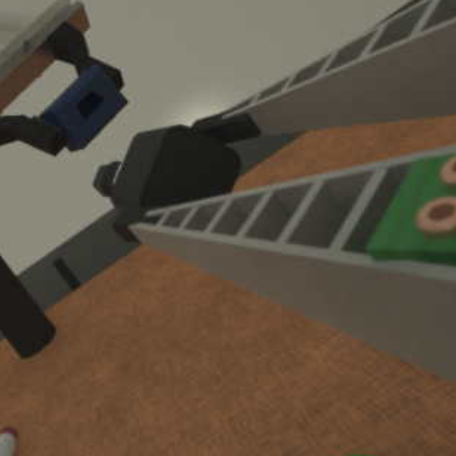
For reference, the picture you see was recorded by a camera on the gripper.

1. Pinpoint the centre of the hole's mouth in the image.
[89, 104]

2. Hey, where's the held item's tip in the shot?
[103, 178]

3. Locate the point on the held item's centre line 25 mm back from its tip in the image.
[121, 179]

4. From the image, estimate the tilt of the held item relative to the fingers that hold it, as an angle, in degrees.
16

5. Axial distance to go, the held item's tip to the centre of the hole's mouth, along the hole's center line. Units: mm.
16 mm

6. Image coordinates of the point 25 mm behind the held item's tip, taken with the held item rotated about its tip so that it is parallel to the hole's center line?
[130, 175]

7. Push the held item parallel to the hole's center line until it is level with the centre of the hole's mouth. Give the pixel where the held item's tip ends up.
[88, 180]

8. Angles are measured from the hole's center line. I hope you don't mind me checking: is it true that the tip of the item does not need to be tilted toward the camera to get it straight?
No

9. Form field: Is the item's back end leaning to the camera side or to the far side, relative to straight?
The back end leans 9° to the camera side.

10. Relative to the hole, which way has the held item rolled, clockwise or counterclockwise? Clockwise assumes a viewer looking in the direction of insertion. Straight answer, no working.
counterclockwise

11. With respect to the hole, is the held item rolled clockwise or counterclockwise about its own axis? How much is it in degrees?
23° counterclockwise

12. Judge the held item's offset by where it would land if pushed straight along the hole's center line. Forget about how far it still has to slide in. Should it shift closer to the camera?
No

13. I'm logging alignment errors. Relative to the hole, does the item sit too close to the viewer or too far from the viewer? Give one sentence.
It sits too close to the viewer.

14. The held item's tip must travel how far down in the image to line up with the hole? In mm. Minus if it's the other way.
-35

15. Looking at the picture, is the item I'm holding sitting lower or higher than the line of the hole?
lower
